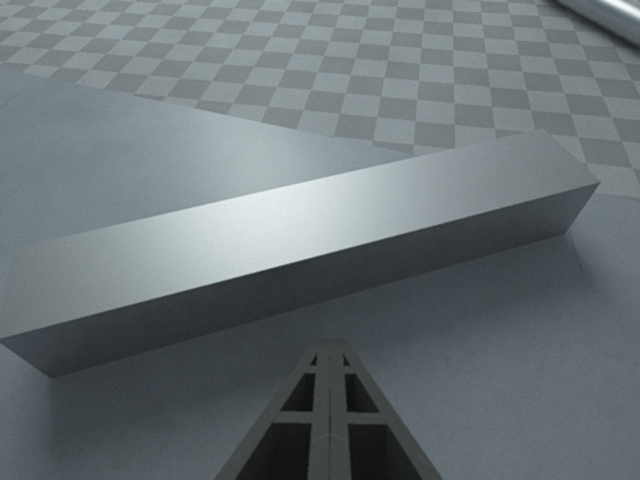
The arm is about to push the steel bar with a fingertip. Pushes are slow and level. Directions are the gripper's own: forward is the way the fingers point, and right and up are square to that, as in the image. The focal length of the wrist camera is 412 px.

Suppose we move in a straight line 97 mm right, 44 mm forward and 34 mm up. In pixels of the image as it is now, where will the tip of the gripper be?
(610, 209)

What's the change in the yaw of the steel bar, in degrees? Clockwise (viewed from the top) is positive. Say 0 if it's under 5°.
0

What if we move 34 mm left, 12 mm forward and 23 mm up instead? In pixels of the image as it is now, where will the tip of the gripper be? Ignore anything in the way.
(210, 265)

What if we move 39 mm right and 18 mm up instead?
(482, 300)

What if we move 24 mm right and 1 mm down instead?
(421, 365)

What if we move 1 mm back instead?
(330, 362)
